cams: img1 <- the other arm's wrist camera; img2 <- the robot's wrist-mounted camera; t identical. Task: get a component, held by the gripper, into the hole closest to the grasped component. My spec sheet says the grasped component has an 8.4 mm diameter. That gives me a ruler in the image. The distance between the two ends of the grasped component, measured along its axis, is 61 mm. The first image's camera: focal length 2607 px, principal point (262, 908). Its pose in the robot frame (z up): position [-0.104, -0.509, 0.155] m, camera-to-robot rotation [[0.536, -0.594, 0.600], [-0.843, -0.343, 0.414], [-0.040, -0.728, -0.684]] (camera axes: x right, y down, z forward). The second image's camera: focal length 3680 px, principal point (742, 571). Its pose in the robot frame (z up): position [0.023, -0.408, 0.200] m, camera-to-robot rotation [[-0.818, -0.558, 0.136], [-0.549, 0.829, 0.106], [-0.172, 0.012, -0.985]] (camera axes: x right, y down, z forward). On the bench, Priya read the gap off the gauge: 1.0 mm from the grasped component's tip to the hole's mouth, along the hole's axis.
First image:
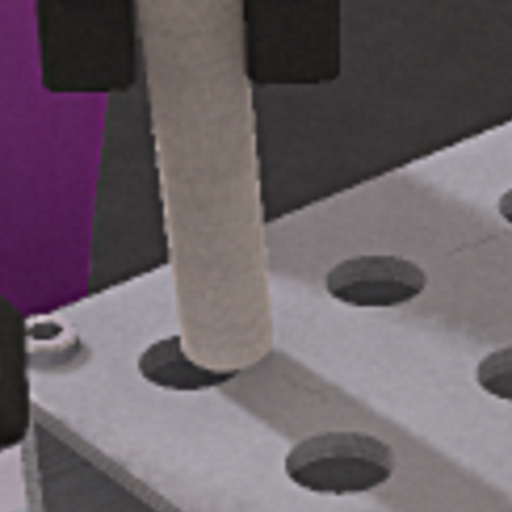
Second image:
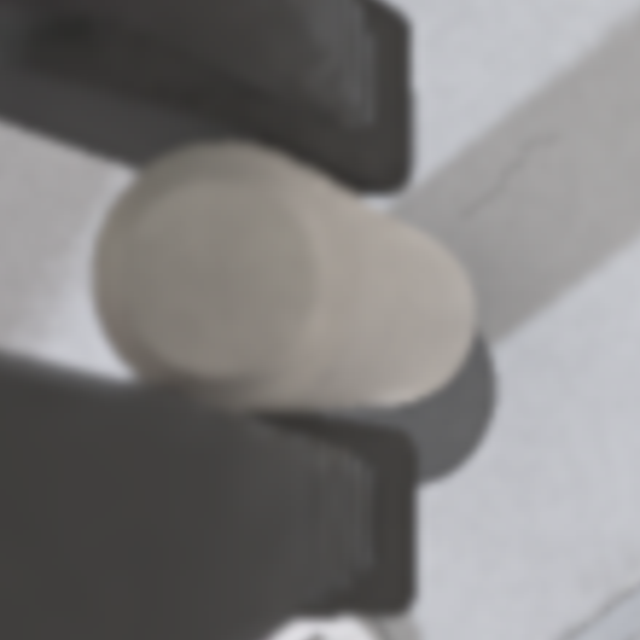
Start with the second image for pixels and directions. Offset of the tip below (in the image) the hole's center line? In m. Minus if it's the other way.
-0.0034
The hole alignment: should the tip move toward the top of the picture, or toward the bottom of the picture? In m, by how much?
Down, 0.0034 m
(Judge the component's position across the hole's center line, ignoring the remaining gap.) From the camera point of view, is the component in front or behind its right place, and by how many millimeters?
Behind, 0.9 mm
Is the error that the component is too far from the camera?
Yes
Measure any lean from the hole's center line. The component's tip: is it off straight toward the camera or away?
Away, by 11°.
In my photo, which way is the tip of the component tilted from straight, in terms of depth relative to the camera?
Away from the camera
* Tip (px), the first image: (228, 348)
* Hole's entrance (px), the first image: (190, 361)
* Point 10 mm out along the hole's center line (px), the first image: (183, 263)
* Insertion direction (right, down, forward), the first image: [0.04, 0.73, 0.68]
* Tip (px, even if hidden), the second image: (388, 315)
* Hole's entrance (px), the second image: (400, 389)
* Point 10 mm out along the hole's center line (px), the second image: (341, 381)
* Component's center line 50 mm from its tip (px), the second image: (263, 287)
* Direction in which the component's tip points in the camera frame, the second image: [-0.01, -0.05, 1.00]
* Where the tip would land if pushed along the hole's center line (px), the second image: (394, 316)
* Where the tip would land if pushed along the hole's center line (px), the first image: (229, 358)
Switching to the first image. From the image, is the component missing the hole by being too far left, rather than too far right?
No
